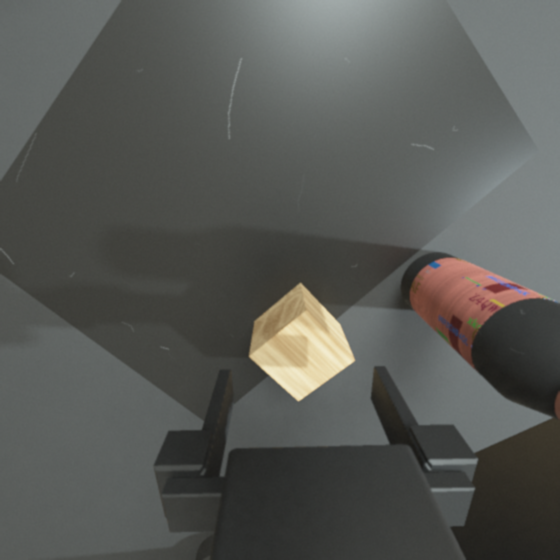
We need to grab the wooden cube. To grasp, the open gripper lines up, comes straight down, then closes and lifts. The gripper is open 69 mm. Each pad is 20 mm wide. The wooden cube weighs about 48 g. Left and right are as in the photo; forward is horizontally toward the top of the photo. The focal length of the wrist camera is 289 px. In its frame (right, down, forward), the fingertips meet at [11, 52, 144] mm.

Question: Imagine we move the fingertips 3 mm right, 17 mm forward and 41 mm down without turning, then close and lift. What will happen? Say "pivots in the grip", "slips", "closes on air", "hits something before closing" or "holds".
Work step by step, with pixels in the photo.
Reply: Open fingertips: [247, 317] and [359, 314]
Their height above the table: 24 mm
Way in: clear.
The fingers overlap it by 19 mm from their tips.
They meet a corner or a slope.
That's too steep for friction to hold.
Answer: slips
